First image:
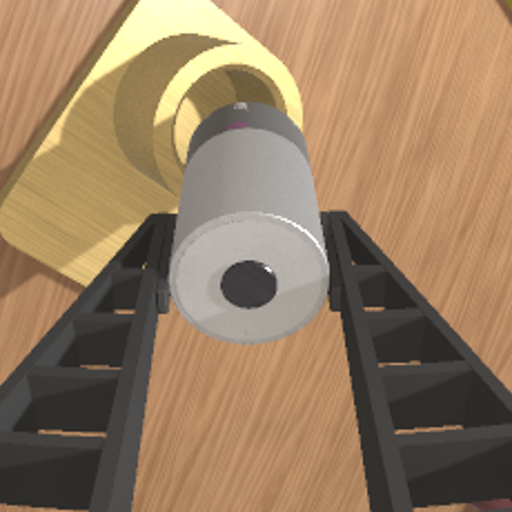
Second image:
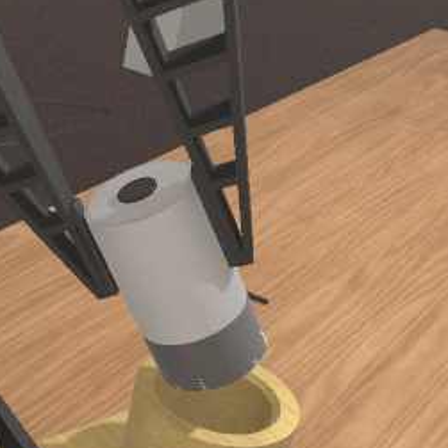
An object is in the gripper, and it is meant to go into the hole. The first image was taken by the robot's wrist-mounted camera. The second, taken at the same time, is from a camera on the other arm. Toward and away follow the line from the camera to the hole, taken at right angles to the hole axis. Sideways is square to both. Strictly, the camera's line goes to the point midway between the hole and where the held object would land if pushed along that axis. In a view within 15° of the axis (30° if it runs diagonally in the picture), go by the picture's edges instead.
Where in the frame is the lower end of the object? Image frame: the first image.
[247, 157]
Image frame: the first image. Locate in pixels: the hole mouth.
[231, 129]
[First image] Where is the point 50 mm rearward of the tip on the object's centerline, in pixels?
[248, 254]
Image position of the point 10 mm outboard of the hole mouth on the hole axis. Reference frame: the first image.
[248, 137]
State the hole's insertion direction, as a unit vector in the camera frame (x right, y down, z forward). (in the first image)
[-0.48, -0.17, 0.86]
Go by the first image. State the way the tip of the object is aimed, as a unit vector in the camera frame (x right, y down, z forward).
[0.02, -0.34, 0.94]
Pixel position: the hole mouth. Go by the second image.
[216, 394]
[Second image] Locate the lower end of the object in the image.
[212, 354]
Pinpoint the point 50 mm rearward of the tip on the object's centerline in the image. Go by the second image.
[152, 223]
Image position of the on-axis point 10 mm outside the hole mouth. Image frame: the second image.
[223, 368]
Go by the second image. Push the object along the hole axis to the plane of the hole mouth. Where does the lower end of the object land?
[201, 397]
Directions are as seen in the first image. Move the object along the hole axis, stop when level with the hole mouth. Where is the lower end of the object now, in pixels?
[219, 144]
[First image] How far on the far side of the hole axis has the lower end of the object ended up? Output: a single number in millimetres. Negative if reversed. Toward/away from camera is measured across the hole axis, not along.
-2
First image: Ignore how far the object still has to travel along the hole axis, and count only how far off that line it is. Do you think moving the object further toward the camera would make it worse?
Yes
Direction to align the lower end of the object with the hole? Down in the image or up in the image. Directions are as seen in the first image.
up
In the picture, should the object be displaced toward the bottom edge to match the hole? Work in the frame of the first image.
No
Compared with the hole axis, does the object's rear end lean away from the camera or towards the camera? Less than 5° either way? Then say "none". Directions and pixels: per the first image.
towards
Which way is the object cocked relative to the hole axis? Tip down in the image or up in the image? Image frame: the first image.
up
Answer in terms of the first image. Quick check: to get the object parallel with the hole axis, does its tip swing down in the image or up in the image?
down
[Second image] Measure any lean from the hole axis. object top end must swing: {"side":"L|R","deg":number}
{"side":"R","deg":29.3}
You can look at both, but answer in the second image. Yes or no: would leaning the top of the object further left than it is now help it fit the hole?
no
